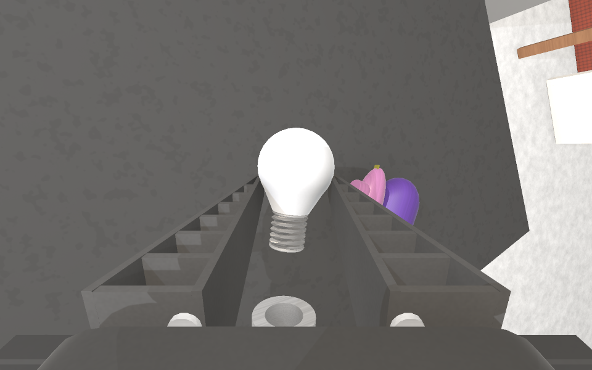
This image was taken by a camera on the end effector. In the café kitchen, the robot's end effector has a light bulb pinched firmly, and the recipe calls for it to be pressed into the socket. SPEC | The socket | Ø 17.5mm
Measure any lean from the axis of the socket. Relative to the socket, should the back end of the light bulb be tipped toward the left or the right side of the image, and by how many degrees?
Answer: Toward the left side, 5 degrees
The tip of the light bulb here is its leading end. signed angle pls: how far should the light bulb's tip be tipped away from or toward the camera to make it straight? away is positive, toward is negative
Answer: +8°
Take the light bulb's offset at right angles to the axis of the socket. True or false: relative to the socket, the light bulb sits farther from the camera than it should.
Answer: True
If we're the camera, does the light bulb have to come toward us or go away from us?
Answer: toward us
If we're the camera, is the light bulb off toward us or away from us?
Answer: away from us
